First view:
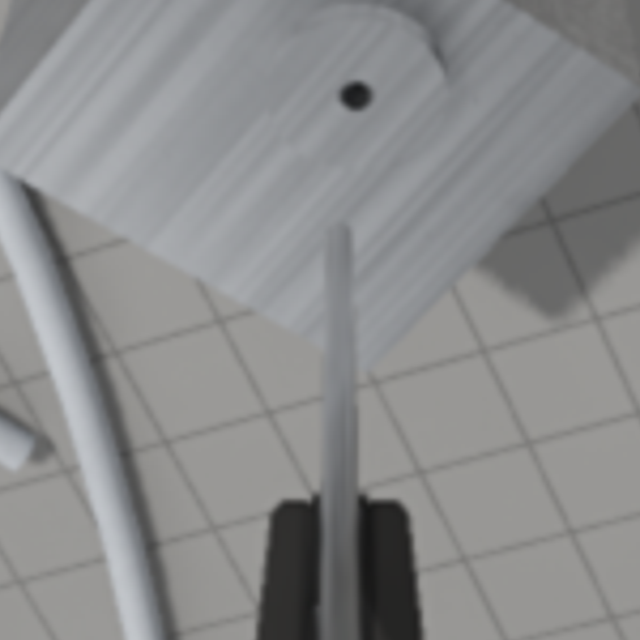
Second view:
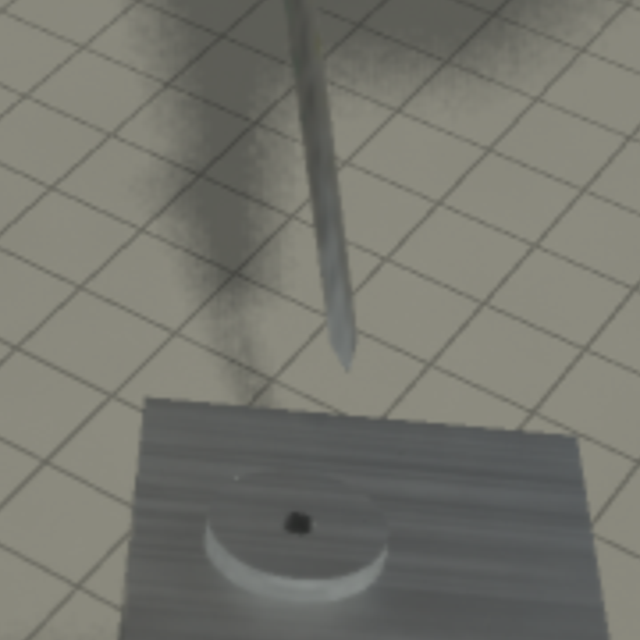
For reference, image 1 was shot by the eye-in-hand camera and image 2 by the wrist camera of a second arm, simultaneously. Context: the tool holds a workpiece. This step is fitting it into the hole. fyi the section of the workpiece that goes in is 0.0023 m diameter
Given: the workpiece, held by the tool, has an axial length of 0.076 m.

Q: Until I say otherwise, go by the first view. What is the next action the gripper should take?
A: Swing the workpiece's tail end 18° to the far side, pivoting on its tip. Move the workpiece 1.6 mm right and 1.1 mm to the near side. Then push it straight in.
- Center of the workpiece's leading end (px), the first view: (339, 221)
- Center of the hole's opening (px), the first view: (356, 96)
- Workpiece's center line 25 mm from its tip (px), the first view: (339, 342)
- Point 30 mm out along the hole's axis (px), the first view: (359, 316)
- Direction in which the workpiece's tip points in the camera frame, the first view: [0.00, -0.20, 0.98]
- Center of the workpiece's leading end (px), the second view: (347, 370)
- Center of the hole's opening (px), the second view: (298, 523)
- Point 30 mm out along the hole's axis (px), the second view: (350, 223)
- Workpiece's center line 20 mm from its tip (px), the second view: (323, 180)
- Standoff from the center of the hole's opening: 16.7 mm
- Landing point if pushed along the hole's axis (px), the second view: (318, 529)
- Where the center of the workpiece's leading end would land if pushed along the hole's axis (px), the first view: (339, 106)
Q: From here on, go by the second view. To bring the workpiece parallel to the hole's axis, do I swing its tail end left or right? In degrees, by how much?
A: Right, 13°
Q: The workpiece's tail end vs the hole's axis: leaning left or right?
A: Left
